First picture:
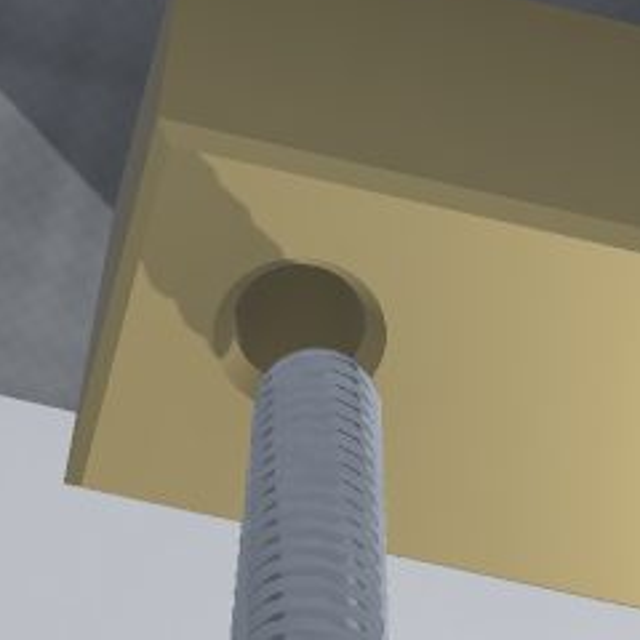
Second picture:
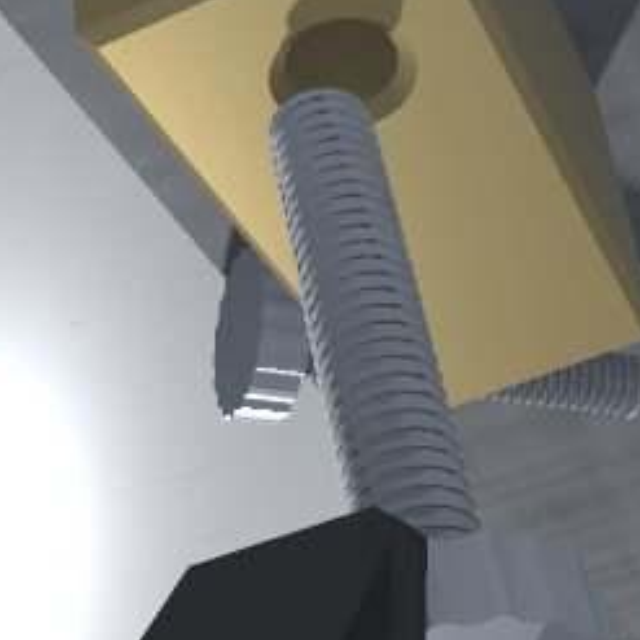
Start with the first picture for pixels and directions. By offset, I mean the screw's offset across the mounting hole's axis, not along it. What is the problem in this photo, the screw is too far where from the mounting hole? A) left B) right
B
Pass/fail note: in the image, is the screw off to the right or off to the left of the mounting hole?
Off to the right
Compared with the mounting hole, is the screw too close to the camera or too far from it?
Too far
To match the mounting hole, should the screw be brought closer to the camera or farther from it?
Closer
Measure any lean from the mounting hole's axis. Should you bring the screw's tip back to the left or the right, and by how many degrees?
The left, 2.0°
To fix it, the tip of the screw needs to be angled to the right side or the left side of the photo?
It needs to be angled to the left side.
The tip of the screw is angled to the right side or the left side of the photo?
It is angled to the right side.
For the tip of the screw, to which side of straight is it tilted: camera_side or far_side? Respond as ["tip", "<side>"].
["tip", "far_side"]
